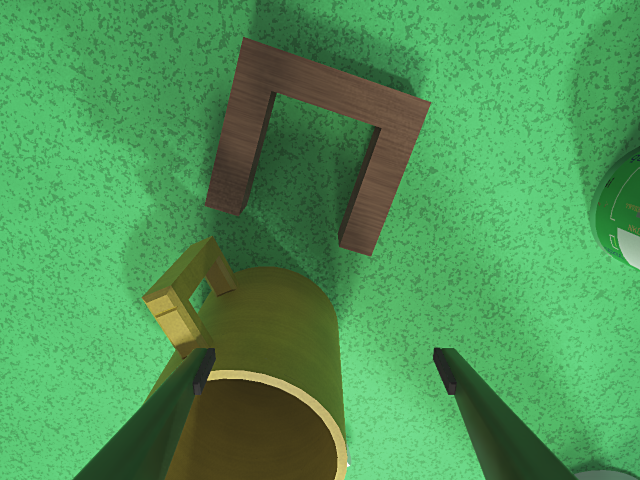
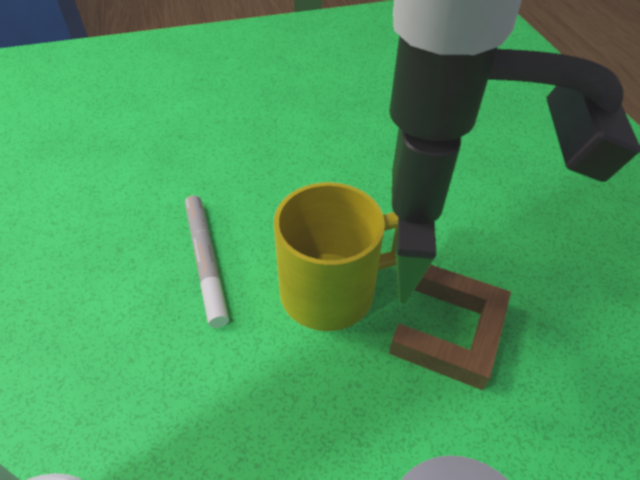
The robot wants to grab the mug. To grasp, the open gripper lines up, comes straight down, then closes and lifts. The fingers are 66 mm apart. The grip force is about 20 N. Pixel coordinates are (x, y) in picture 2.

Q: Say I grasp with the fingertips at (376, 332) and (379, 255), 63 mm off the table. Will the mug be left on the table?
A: Yes.
